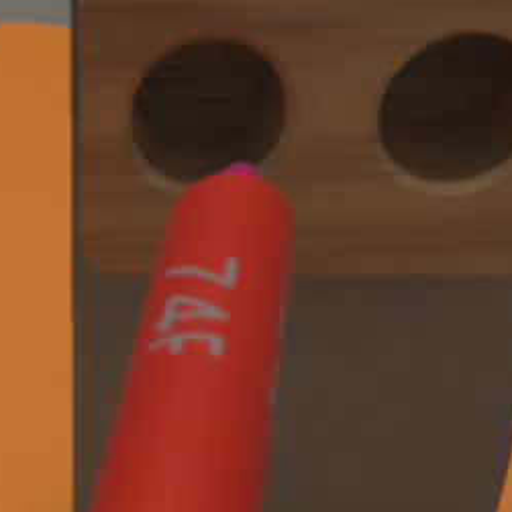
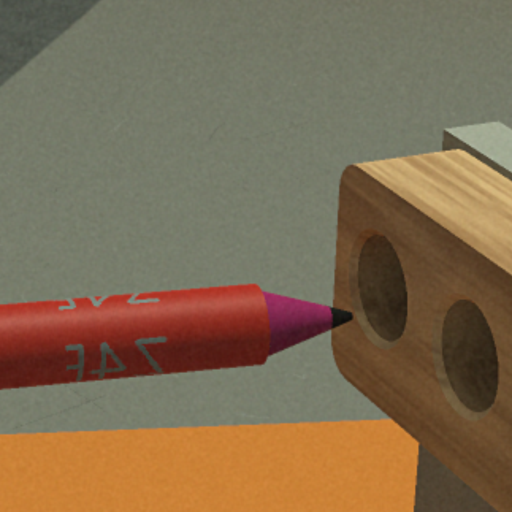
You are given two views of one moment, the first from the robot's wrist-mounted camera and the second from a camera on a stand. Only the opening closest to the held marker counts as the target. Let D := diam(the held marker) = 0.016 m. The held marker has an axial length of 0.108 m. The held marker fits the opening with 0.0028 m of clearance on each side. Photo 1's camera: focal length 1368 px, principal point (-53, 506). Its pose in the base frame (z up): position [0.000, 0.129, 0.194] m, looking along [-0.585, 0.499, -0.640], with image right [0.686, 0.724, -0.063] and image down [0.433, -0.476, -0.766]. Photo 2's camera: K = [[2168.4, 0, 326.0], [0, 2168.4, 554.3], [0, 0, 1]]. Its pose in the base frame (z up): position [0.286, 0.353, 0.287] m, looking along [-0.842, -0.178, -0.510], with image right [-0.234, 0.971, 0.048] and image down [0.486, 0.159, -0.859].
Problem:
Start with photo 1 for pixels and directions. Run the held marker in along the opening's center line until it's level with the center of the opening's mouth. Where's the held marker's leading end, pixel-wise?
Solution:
(239, 136)

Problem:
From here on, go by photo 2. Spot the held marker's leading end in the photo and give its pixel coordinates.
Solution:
(351, 316)

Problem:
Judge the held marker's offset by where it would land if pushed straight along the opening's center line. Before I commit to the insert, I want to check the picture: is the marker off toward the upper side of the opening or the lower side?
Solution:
It's off toward the lower side in the picture.

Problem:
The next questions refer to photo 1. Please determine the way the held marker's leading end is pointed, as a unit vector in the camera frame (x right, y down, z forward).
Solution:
[0.25, -0.63, 0.74]

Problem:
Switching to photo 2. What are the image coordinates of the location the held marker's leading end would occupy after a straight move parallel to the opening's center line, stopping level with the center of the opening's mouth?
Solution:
(387, 309)

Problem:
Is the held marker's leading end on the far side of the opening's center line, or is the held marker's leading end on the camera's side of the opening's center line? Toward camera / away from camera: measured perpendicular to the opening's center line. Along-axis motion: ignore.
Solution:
camera's side

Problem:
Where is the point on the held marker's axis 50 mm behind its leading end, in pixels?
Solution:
(106, 337)

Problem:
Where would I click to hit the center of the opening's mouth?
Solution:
(377, 289)

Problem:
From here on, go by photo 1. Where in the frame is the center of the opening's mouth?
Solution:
(208, 119)

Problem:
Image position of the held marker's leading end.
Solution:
(243, 163)

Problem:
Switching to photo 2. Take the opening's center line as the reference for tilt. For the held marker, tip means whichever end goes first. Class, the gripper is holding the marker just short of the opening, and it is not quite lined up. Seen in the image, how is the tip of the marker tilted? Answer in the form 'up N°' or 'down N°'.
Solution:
down 5°

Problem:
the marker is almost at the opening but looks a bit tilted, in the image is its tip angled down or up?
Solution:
its tip is angled down.

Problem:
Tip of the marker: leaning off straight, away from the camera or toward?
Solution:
Toward

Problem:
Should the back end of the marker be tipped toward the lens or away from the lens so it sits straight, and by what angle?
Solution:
Toward the lens, 8°

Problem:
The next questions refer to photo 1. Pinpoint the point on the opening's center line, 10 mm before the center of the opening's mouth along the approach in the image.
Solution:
(212, 151)

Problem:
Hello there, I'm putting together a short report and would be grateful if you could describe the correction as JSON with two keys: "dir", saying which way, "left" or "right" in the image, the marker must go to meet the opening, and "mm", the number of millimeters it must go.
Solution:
{"dir": "left", "mm": 4}

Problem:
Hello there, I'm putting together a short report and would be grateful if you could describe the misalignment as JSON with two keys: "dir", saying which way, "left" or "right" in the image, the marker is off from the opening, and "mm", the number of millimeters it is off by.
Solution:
{"dir": "right", "mm": 4}

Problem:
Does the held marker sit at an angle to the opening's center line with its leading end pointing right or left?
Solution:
right

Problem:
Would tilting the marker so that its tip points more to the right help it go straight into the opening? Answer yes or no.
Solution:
no
